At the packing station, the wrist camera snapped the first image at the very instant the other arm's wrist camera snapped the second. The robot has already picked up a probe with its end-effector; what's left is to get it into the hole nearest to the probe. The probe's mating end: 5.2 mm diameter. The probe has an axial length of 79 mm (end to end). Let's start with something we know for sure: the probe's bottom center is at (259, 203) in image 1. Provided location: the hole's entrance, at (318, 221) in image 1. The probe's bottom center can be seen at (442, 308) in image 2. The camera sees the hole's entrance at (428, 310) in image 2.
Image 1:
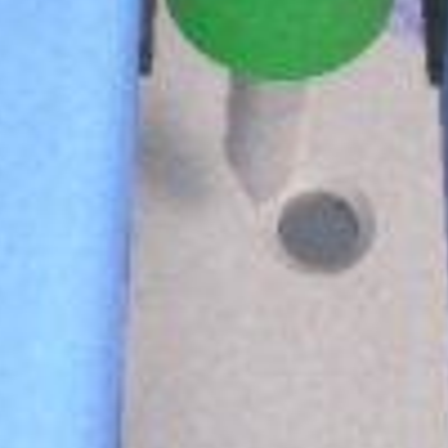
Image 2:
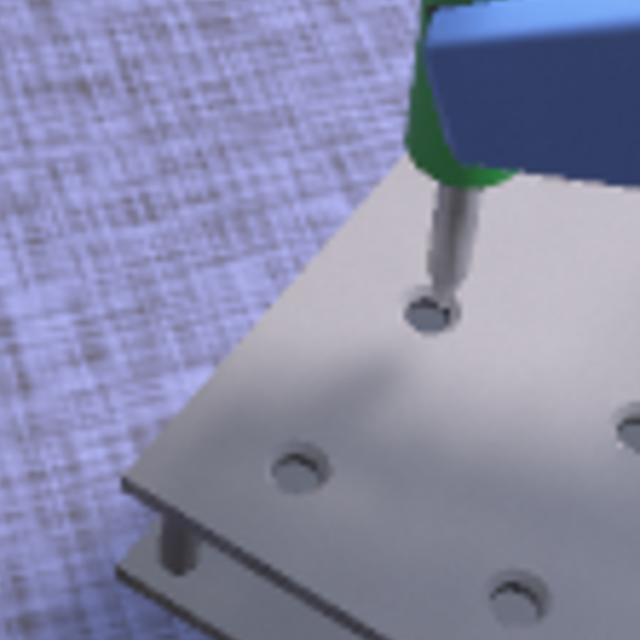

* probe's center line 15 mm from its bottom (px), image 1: (268, 93)

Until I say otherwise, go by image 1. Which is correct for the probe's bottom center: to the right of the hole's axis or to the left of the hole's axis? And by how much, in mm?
left, 4 mm
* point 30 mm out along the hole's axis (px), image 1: (347, 14)
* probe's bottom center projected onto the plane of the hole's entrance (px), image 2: (435, 340)

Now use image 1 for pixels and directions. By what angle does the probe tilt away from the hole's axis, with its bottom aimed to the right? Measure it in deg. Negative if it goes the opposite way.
0.4
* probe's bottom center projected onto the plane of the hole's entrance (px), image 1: (255, 240)
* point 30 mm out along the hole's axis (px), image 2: (462, 144)

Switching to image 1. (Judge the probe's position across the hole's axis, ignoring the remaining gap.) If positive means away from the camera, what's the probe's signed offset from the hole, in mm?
-2 mm

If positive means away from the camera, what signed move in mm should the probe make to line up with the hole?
+2 mm
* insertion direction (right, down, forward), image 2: [0.01, 0.62, 0.78]

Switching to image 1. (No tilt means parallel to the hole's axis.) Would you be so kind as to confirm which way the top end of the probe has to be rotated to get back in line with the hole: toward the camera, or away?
Toward

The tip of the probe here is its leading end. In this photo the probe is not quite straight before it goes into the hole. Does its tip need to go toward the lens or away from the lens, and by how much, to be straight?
Away from the lens, 2.2°
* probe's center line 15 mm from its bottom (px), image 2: (454, 225)
